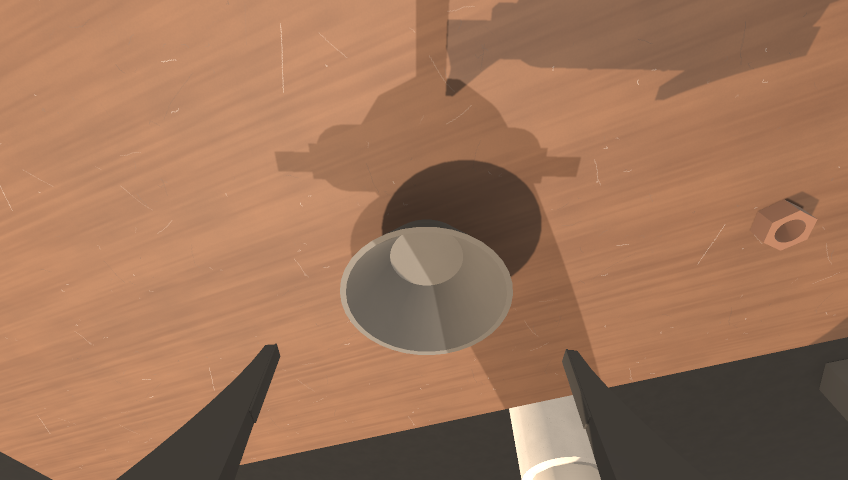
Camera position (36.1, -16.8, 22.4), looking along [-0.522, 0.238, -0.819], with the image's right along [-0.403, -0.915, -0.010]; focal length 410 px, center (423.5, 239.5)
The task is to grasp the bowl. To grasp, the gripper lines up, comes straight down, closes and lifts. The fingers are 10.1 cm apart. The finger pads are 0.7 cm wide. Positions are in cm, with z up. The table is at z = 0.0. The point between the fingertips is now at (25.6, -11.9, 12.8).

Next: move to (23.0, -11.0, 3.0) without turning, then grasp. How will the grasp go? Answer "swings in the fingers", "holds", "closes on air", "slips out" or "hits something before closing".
holds

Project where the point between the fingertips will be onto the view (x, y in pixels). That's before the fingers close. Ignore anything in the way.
(426, 250)

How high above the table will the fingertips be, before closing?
3.0 cm

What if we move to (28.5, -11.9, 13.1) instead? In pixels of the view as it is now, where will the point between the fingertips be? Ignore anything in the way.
(383, 305)

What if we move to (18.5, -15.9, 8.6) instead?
(551, 351)
